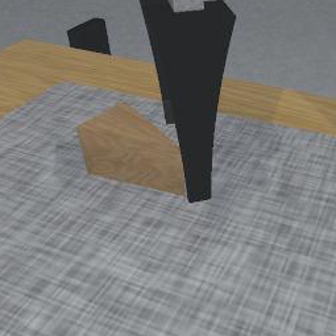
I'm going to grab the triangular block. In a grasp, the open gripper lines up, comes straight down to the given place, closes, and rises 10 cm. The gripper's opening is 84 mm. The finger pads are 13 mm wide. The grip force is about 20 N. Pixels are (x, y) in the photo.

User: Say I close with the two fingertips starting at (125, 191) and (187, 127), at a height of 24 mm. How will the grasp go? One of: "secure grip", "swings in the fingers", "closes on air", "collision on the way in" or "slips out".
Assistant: secure grip
